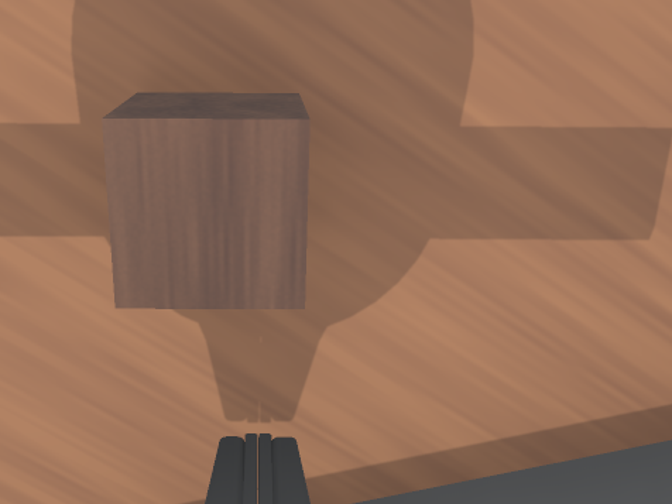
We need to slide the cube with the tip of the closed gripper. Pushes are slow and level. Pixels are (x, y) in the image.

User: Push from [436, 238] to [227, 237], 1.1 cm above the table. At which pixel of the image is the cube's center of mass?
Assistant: [214, 192]

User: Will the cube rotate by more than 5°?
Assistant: Yes.
